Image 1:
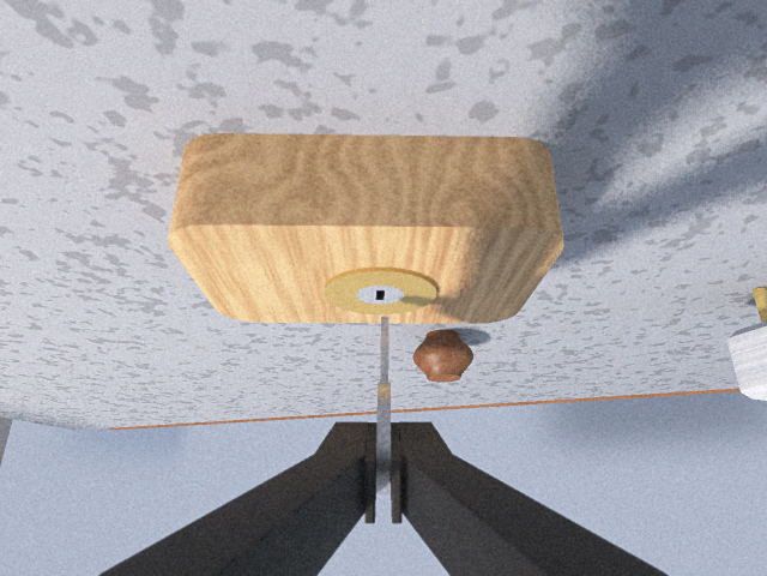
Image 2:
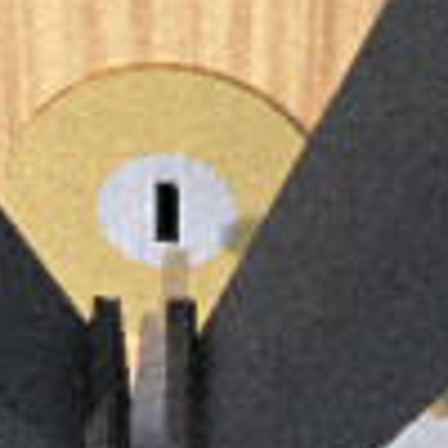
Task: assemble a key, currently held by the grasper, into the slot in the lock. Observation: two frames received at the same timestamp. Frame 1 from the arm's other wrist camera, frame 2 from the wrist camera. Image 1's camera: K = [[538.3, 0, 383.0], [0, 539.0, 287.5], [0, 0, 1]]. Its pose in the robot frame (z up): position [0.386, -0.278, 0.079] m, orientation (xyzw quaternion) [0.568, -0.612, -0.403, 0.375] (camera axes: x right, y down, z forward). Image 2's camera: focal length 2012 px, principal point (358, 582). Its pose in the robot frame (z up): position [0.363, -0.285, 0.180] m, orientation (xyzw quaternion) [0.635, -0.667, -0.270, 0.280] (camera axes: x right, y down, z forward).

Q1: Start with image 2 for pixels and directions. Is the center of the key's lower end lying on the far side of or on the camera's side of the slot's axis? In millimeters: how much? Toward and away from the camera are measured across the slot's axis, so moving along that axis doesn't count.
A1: far side, 1 mm
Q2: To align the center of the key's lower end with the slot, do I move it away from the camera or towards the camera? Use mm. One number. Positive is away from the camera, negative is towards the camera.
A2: -1
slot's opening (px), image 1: (380, 295)
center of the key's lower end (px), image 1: (385, 317)
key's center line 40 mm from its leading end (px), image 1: (383, 479)
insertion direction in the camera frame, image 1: [0.00, -0.92, 0.39]
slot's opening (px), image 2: (166, 211)
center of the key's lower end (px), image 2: (177, 258)
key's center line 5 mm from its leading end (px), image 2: (175, 293)
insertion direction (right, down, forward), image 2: [-0.03, -0.72, 0.70]
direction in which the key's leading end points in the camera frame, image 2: [-0.02, -0.73, 0.68]
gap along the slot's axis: 6 mm
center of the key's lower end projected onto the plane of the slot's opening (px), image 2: (180, 218)
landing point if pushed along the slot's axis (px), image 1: (385, 296)
